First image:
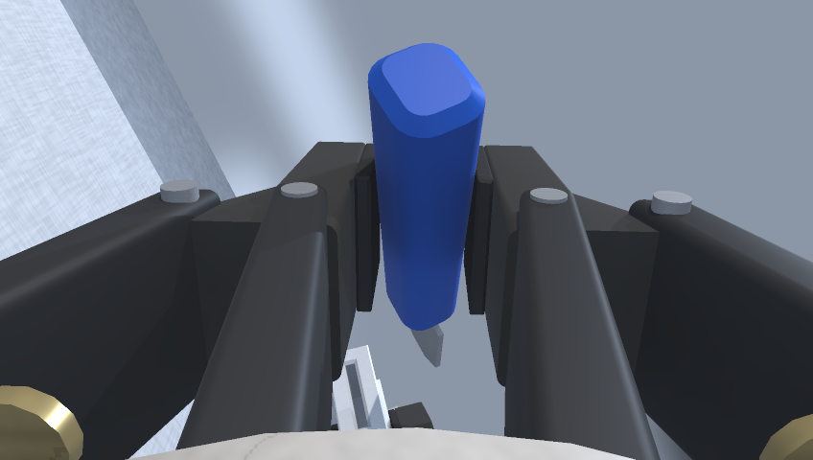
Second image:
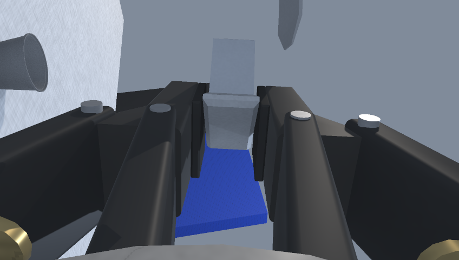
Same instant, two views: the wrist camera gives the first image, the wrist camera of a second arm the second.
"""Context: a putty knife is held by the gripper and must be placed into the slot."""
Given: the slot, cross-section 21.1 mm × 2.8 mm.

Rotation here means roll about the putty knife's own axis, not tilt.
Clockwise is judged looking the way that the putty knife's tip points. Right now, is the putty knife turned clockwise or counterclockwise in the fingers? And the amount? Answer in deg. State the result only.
Counterclockwise, 29 degrees

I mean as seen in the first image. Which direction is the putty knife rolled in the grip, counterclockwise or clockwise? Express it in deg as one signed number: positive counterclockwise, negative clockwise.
29

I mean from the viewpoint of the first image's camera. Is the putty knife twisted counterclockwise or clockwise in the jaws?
Counterclockwise

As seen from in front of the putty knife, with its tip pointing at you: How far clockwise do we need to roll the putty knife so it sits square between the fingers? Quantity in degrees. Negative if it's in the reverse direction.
-29

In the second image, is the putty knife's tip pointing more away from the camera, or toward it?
Toward
